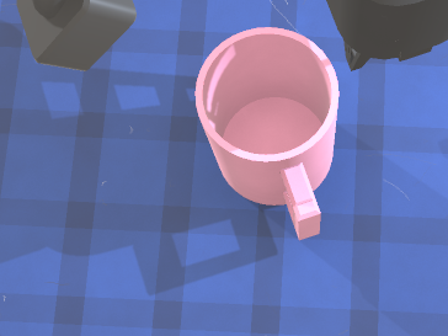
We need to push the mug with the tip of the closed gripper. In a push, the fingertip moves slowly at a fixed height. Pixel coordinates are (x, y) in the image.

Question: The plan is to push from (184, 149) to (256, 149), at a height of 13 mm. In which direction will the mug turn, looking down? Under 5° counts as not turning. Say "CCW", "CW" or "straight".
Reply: straight
